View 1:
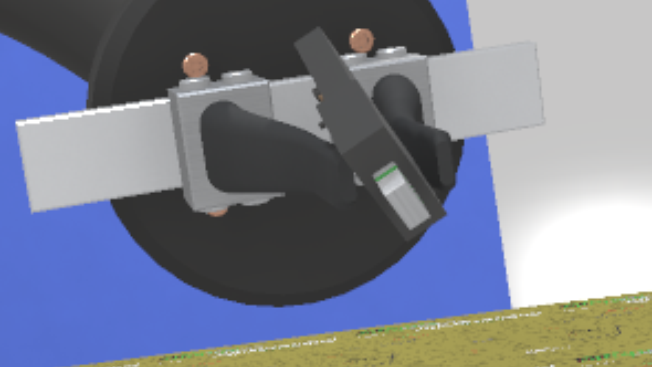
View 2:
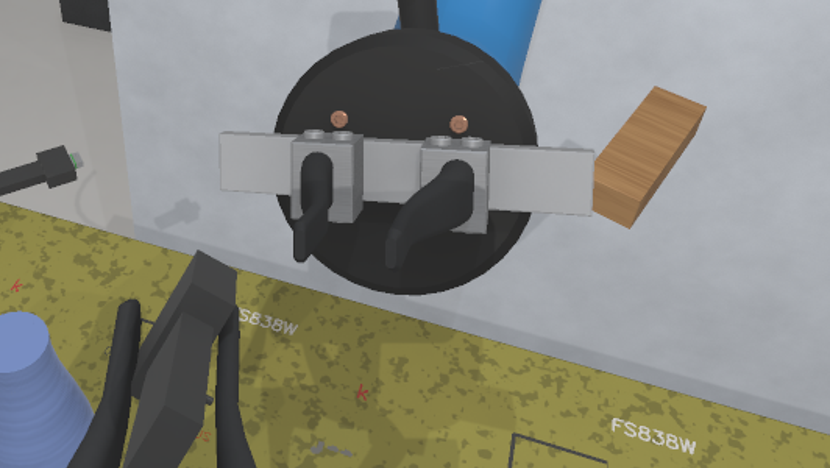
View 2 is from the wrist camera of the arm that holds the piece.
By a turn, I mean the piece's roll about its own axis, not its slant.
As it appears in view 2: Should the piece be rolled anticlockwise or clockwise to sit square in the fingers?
anticlockwise
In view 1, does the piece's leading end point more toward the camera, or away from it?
toward
